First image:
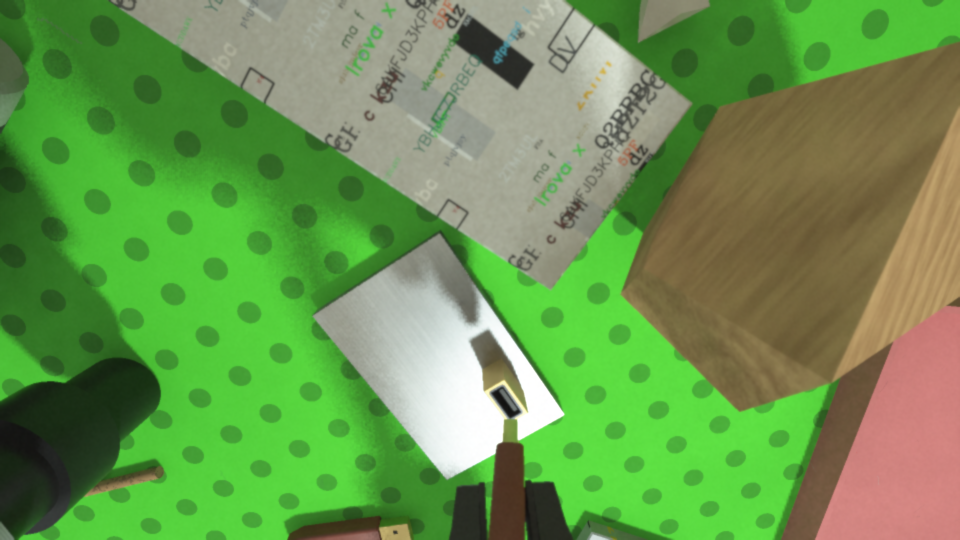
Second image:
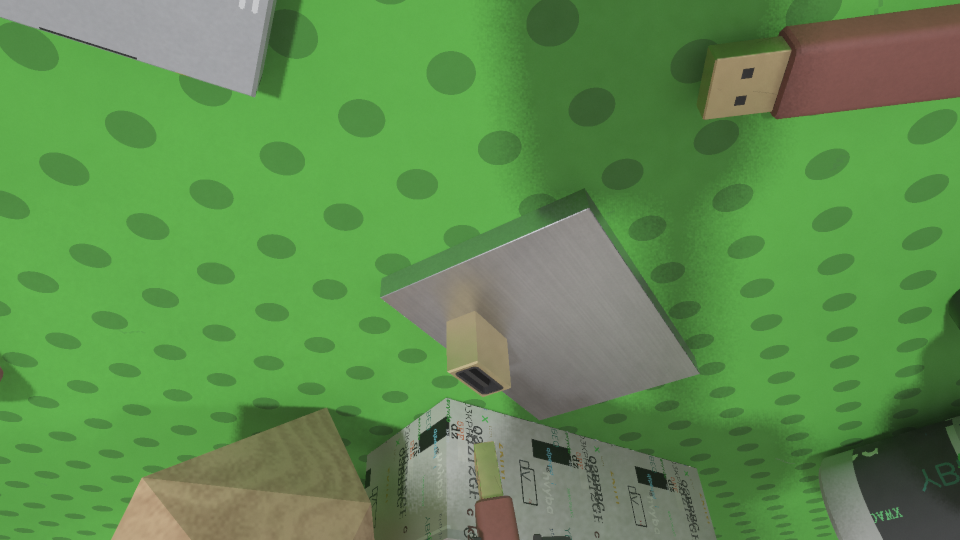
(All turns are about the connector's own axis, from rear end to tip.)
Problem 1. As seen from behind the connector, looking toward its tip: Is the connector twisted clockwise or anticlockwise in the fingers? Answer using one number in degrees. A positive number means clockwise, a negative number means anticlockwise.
0
